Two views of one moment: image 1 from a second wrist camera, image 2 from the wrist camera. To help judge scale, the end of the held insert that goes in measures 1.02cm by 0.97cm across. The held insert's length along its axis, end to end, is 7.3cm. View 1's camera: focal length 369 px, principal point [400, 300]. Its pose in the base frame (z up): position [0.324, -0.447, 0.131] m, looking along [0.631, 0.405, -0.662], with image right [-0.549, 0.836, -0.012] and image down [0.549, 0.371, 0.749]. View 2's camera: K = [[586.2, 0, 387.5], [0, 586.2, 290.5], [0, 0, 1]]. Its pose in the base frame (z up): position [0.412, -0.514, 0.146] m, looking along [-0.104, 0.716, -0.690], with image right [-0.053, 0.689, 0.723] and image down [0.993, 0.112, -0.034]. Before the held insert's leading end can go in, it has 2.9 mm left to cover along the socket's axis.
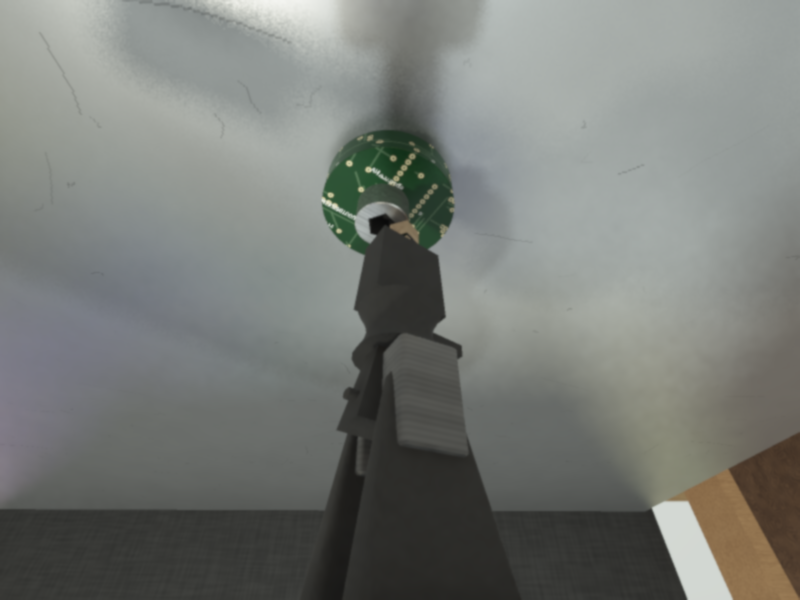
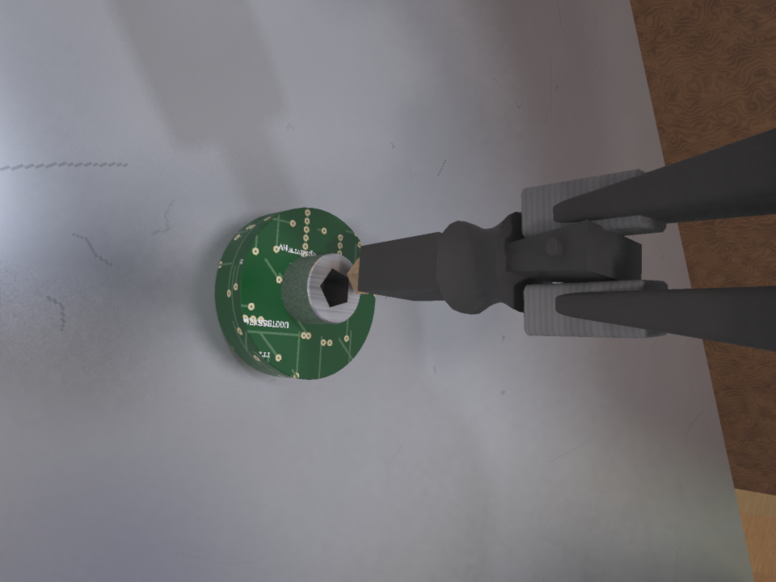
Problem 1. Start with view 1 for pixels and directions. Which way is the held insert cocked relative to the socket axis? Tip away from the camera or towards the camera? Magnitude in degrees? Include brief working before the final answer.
If it were straight, the held insert would be seen about 38° from end-on
It's seen about 37° from end-on
Its rear end leans 38 - 37 = 1° towards the camera, so its tip points away from the camera
So: away, 1°

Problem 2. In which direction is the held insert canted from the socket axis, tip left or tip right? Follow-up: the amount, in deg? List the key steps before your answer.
Tip at [403, 231]
30 mm back along its center line: [400, 294]
If it were straight, that would be at [402, 295]
The difference has a component of 1.7 px left
At about 3.38 px/mm, that's 1.7 / 3.38 = 0.5 mm
Its rear end leans asin(0.5 / 30) = 1° that way, so its tip points right
So: right, 1°

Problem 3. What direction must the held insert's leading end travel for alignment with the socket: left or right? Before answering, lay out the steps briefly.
Tip at [403, 231], socket at [382, 226]
Gap along the axis ≈ 2.9 mm
Pushed straight in, it lands at [403, 226]
Its miss has a component of 20.9 px right
Scale that way ≈ 2.82 px/mm
Offset = 20.9 / 2.82 = 7.4 mm
So: left
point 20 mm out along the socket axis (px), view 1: [379, 264]
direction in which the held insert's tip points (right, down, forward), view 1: [0.03, -0.74, 0.67]
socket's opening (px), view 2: [335, 288]
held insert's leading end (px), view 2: [360, 276]
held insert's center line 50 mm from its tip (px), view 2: [514, 264]
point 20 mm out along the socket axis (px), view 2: [388, 285]
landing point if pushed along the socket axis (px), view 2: [353, 277]
